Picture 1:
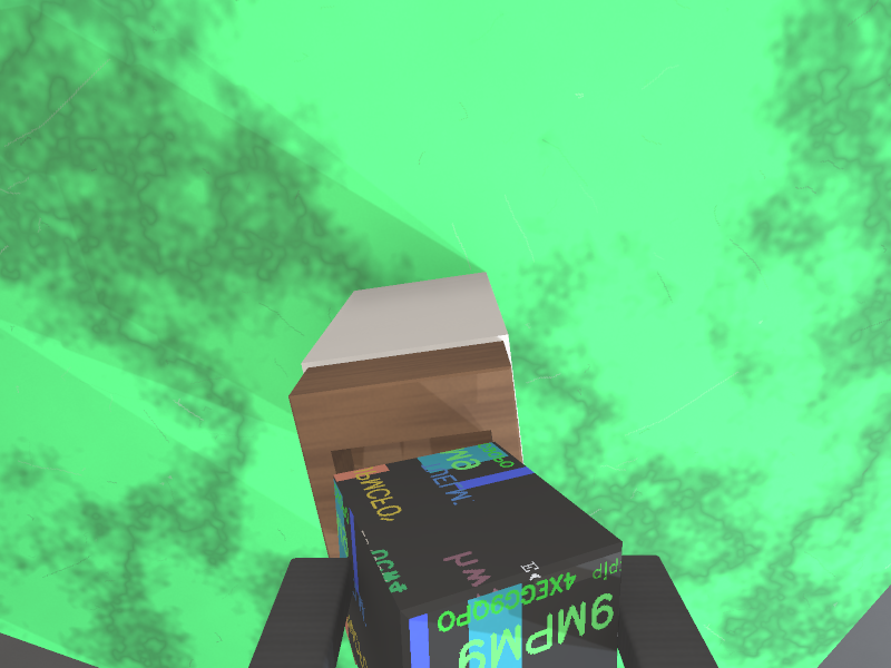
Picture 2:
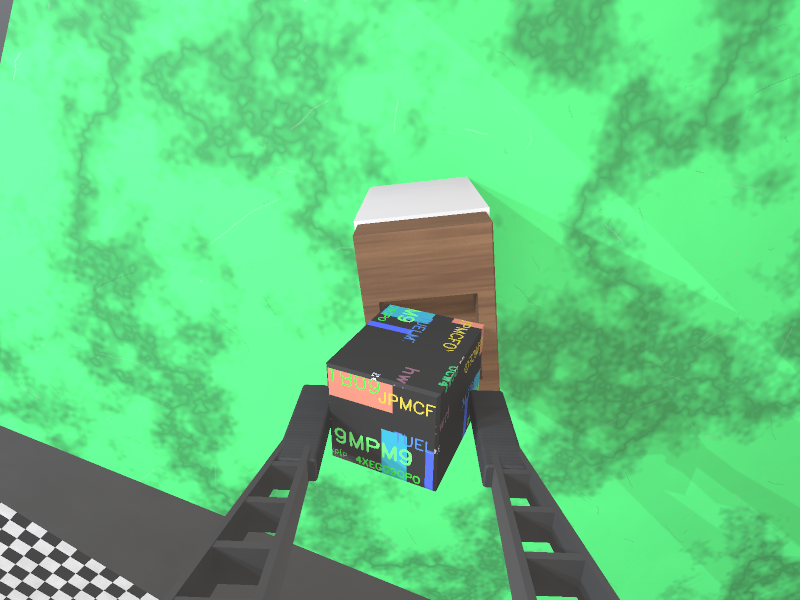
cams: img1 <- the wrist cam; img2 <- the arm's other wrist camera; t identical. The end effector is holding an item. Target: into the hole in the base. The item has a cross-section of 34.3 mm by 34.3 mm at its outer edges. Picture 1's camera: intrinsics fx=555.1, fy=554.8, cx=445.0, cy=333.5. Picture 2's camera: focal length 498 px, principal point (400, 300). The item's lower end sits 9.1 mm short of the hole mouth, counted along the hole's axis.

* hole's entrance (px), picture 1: (423, 509)
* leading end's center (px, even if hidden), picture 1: (420, 531)
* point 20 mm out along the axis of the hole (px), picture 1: (418, 572)
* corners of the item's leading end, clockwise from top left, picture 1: (337, 476), (489, 444), (490, 579), (348, 623)
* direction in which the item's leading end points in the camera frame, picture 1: [-0.39, -0.19, 0.90]
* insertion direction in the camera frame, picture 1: [0.00, -0.29, 0.96]
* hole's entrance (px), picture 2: (432, 342)
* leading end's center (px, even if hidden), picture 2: (433, 356)
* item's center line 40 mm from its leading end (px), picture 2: (383, 425)
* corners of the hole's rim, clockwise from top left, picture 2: (378, 302), (477, 293), (482, 379), (390, 387)
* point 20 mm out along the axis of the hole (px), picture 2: (434, 369)
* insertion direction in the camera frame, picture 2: [0.02, -0.37, 0.93]
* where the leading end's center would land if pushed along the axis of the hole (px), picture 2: (432, 344)
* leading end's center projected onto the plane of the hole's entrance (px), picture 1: (422, 506)
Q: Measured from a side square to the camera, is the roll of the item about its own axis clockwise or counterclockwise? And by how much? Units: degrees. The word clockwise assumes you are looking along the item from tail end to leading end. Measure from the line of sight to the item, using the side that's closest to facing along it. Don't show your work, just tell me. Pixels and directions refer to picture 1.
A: clockwise, 27 degrees
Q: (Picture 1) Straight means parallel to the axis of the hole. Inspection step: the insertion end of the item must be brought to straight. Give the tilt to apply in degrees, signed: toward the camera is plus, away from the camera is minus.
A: 7°
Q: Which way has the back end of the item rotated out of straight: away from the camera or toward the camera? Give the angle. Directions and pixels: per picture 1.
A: Toward the camera, 7°
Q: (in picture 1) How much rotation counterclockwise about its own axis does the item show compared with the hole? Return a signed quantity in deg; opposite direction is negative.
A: -8
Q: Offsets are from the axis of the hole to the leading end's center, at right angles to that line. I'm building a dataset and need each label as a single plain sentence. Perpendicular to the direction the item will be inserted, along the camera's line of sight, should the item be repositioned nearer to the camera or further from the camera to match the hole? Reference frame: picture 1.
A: It should be repositioned further from the camera.
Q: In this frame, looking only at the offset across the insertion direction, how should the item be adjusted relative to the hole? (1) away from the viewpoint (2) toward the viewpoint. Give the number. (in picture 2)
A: 2
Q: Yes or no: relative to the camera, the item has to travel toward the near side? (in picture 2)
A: Yes
